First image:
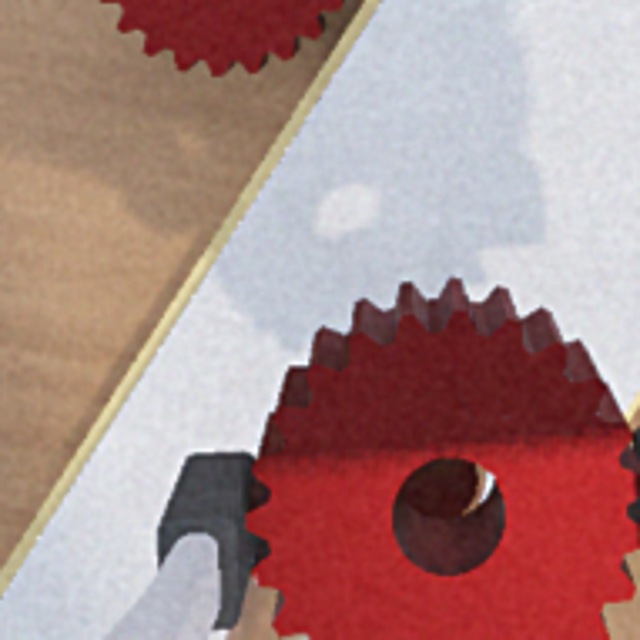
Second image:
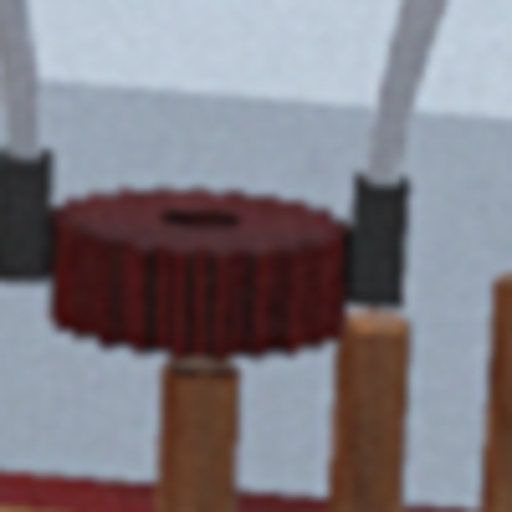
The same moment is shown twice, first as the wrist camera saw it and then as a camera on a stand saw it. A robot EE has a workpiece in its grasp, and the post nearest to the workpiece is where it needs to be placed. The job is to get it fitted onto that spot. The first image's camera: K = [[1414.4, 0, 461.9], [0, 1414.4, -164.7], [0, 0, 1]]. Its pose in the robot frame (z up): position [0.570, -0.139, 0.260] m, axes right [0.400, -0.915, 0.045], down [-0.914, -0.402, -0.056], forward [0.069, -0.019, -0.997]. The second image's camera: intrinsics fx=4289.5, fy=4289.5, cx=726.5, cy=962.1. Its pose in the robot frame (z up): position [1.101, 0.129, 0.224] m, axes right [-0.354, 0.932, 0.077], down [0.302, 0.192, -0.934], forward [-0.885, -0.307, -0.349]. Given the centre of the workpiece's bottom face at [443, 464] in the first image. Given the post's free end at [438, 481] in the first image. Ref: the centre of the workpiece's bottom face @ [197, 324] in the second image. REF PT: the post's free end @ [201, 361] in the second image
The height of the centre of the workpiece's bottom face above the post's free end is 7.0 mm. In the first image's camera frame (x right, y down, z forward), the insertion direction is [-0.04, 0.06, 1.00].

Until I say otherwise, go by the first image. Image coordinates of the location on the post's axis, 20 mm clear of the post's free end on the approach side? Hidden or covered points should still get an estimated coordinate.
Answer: [443, 549]
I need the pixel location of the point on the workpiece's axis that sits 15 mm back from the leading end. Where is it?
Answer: [448, 511]
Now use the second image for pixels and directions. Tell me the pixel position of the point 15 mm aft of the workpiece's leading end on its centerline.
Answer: [200, 229]
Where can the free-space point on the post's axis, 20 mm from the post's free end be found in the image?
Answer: [205, 235]
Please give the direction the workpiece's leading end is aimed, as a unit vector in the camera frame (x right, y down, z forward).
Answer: [-0.07, 0.92, 0.38]
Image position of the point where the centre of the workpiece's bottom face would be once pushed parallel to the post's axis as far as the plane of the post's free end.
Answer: [196, 368]
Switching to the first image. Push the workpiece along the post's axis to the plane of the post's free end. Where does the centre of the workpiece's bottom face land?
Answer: [442, 443]
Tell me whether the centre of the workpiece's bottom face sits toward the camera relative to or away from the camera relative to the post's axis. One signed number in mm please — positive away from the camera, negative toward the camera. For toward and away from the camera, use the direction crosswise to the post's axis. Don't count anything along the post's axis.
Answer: -5
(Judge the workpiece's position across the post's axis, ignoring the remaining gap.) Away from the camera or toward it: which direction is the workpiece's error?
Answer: Toward the camera.
